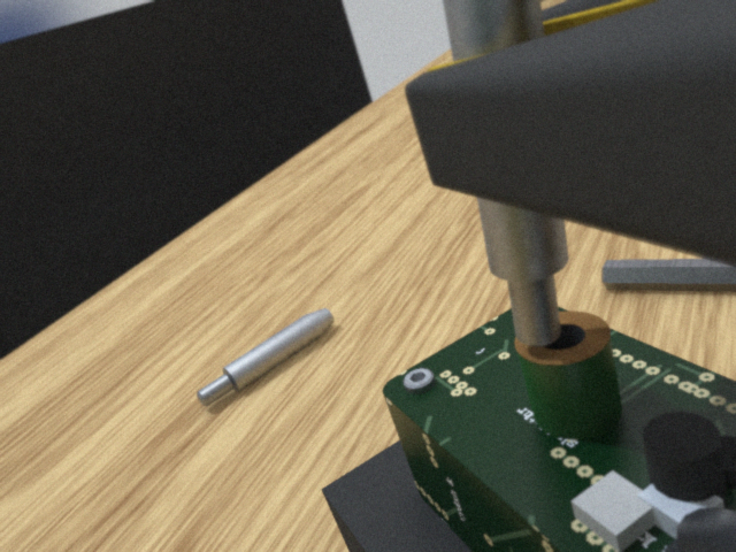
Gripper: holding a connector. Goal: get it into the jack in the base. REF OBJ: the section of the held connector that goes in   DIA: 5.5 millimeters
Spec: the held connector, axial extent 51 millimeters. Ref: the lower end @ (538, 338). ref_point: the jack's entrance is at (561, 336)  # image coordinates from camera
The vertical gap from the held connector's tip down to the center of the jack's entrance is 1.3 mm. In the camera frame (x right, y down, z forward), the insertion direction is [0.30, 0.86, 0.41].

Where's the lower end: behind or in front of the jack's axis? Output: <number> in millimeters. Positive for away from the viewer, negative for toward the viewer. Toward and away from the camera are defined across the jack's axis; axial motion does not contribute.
-1.3
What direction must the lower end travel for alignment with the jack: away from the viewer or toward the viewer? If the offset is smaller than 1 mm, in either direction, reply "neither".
away
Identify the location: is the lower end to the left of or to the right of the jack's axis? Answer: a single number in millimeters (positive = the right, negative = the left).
-2.7
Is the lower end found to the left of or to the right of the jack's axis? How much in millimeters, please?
2.7 mm left
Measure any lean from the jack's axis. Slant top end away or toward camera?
away
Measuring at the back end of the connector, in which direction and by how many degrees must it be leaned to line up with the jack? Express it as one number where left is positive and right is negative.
+4°
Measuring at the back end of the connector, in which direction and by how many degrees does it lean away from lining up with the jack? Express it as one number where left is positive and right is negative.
-4°
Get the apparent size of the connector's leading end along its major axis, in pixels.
32
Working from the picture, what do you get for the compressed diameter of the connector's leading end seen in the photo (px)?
18
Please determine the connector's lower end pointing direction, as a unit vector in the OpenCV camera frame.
[0.24, 0.86, 0.45]
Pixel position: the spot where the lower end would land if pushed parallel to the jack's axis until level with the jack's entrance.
(540, 346)
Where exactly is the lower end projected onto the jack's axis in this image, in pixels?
(559, 328)
